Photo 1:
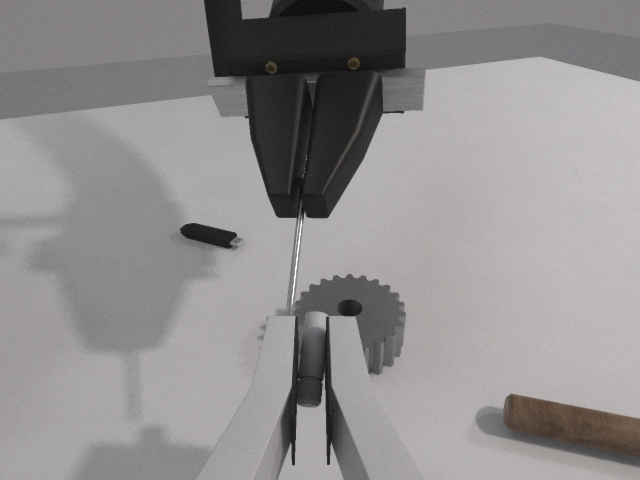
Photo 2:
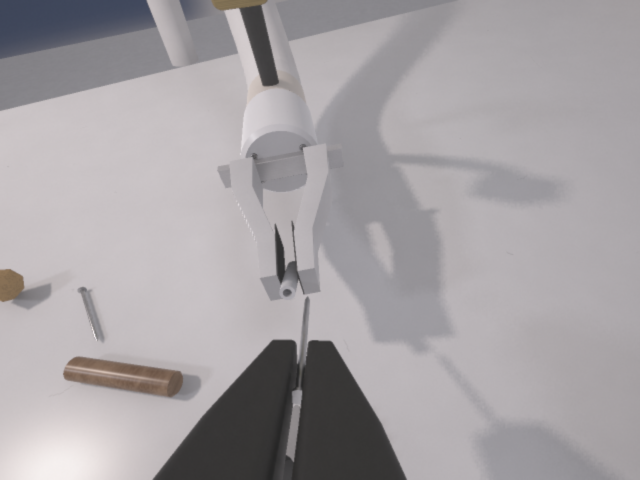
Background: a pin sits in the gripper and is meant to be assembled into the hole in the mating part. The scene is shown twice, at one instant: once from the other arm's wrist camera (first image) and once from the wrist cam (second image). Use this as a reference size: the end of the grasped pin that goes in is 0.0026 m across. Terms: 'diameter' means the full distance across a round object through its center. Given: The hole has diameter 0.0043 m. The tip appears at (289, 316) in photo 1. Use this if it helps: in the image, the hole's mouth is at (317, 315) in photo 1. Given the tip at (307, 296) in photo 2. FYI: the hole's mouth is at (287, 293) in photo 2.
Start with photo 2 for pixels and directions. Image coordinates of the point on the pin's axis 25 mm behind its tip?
(304, 332)

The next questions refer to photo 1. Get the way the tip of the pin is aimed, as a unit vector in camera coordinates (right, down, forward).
[-0.06, 0.86, -0.51]

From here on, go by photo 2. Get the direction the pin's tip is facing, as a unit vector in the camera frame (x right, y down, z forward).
[0.01, -0.36, 0.93]

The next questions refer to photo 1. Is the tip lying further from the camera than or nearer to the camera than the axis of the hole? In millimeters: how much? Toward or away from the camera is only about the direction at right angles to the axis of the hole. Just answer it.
3 mm further

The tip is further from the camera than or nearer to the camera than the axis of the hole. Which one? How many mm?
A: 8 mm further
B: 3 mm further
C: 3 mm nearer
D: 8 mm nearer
B

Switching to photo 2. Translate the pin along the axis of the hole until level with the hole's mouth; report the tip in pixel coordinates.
(307, 296)

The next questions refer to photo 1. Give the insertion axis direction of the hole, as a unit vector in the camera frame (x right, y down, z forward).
[-0.09, 0.86, -0.50]

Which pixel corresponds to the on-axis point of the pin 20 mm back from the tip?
(295, 261)

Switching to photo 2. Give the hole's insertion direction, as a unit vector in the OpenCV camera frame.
[0.03, -0.36, 0.93]

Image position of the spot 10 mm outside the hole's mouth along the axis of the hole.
(284, 305)

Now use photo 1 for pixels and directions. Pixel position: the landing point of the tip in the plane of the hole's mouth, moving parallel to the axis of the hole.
(289, 316)
